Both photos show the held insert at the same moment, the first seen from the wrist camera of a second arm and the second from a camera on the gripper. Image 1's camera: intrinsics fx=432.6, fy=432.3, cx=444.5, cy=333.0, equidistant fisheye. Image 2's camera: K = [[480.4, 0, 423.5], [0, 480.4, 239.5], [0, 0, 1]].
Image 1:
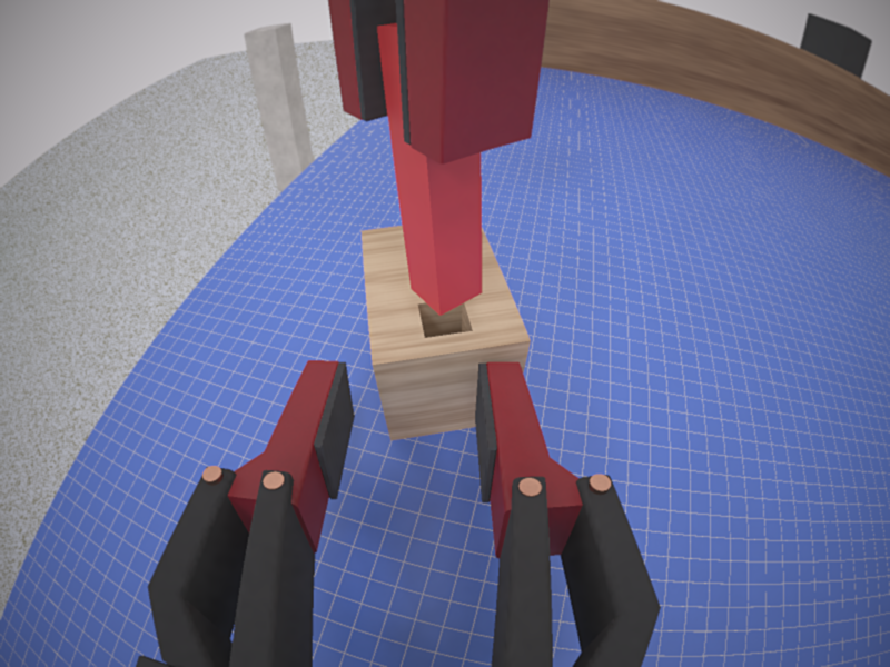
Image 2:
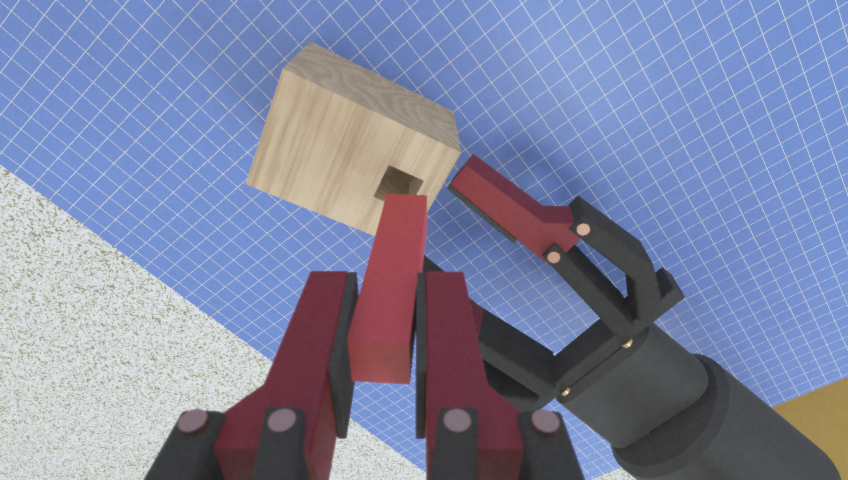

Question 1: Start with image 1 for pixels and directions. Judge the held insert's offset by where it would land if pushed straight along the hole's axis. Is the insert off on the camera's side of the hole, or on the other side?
the camera's side
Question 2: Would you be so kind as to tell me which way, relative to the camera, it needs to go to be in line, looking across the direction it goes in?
Away from the camera
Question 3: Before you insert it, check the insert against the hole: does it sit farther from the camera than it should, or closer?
Closer
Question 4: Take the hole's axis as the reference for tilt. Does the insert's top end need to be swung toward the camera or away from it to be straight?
The top end needs to be swung toward the camera.
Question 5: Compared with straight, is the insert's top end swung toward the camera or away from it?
The top end is swung away from the camera.
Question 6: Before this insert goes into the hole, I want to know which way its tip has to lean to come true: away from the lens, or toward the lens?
Away from the lens
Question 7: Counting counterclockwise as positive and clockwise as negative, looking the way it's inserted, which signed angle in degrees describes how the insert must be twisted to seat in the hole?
-26°
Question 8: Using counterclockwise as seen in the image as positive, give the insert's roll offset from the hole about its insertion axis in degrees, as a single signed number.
26
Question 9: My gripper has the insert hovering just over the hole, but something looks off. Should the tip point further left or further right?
Further left.
